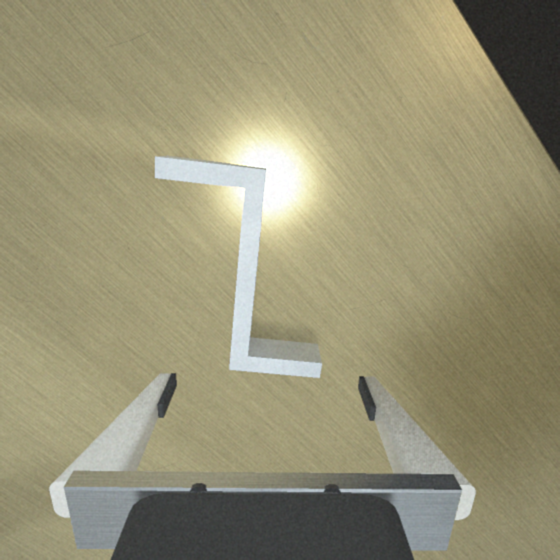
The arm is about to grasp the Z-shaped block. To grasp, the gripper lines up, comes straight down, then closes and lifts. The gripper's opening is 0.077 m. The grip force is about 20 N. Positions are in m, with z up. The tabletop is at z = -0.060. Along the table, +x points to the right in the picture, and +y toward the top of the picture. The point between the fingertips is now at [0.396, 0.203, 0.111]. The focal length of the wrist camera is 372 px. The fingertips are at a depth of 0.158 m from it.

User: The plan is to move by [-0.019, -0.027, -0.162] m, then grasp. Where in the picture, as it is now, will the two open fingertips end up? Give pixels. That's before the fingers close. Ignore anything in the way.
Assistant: [204, 295] and [294, 297]

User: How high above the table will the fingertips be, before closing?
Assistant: 0.009 m

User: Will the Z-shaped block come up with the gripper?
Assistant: Yes
